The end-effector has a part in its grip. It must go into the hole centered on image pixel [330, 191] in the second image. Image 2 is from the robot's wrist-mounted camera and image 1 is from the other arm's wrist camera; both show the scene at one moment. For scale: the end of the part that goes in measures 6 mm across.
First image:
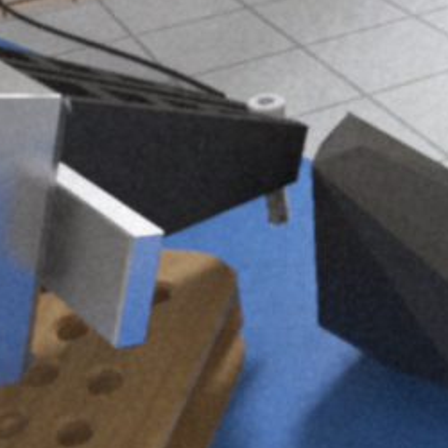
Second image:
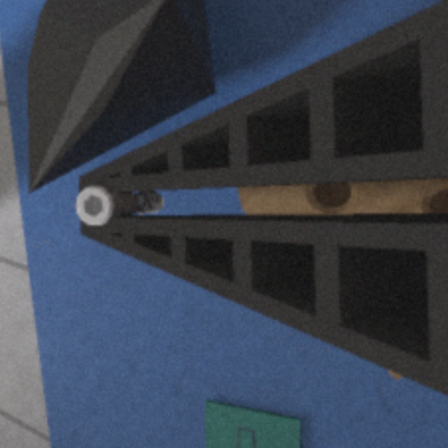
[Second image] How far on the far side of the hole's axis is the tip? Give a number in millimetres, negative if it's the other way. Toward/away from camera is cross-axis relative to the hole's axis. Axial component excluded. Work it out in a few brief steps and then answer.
The second image: tip at [153, 202], hole at [330, 191]
The first image: tip at [278, 219], hole at [154, 292]
Let g be the gap along the axis, d the offset away from the second image's camera, and s the offset downward in the second image
s ≈ -0.1 mm
In the second image it looks 40.0 mm out along the axis: 0.16 g + 0.99 d = 40.0
In the first image it looks 11.7 mm out along the axis: 0.8 g + 0.29 d + 0.52 s = 11.7
Solving: g = 0.0 mm, d = 40.4 mm
=> 40.4
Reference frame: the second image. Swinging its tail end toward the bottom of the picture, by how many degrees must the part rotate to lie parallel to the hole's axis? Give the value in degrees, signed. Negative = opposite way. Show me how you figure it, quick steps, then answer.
Tip at [153, 202]
30 mm back along its center line: [103, 205]
If it were straight, that would be at [103, 205]
The difference has a component of 0.0 px toward the bottom of the picture
At about 4.13 px/mm, that's 0.0 / 4.13 = 0.0 mm
Its tail end leans asin(0.0 / 30) = 0° that way
=> 0
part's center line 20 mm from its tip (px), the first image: [271, 155]
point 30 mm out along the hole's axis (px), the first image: [133, 187]
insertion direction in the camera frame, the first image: [0.07, 0.87, 0.49]
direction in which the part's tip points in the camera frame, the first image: [0.07, 0.87, 0.49]
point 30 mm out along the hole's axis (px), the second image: [300, 193]
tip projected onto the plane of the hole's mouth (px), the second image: [153, 202]
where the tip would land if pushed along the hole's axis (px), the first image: [278, 220]
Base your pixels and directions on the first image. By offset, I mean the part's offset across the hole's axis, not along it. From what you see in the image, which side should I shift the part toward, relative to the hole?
The left
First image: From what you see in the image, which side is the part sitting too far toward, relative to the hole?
The right
